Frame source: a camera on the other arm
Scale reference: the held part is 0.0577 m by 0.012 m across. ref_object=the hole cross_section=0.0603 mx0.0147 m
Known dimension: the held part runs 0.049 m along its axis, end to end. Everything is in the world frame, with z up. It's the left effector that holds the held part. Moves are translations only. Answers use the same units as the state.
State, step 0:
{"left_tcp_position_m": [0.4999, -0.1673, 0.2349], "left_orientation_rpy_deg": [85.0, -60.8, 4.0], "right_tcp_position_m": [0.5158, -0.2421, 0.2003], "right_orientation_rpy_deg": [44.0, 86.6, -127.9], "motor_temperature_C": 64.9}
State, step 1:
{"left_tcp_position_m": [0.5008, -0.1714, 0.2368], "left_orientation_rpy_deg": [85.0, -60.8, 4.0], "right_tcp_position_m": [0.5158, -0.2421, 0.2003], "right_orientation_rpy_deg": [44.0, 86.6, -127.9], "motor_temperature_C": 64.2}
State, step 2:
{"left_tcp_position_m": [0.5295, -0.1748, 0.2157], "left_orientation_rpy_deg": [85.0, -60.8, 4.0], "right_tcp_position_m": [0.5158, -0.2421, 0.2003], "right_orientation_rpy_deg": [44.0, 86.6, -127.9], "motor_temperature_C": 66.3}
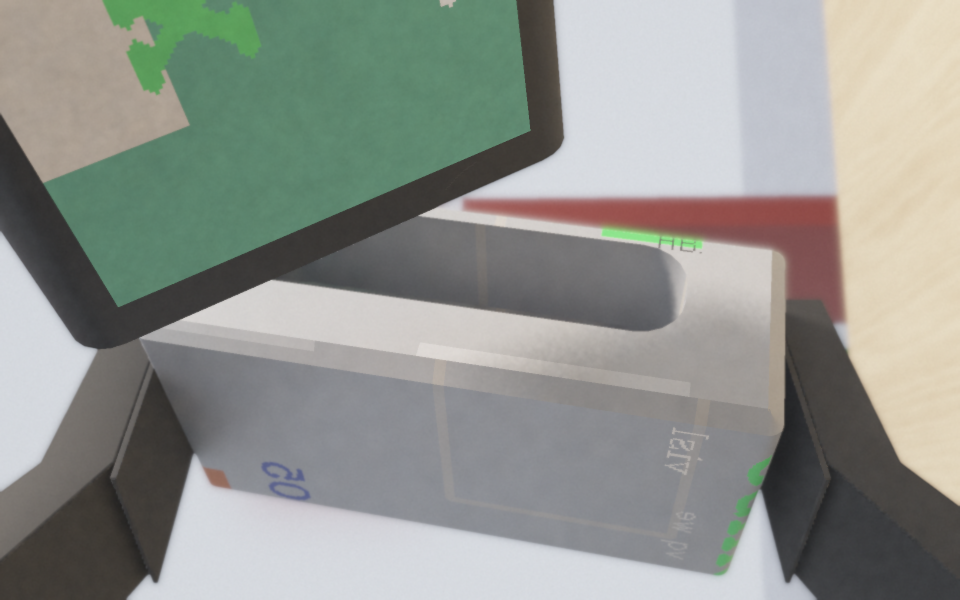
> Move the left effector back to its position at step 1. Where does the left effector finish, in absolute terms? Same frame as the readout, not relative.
[0.5008, -0.1714, 0.2368]
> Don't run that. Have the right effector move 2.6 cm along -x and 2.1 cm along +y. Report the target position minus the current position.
[-0.0260, 0.0210, 0.0000]
